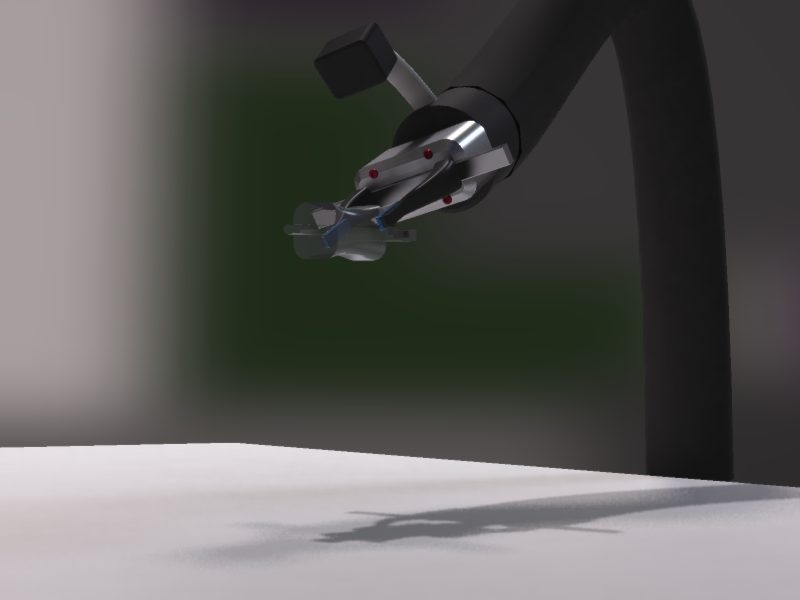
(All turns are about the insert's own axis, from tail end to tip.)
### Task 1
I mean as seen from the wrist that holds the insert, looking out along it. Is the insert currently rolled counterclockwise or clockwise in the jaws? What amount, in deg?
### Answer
counterclockwise, 15 degrees
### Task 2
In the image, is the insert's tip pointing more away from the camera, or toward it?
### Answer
toward
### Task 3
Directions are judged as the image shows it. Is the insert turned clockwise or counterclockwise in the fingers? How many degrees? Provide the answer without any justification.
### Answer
clockwise, 15 degrees
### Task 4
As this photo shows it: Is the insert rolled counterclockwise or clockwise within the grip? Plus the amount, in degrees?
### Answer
clockwise, 15 degrees
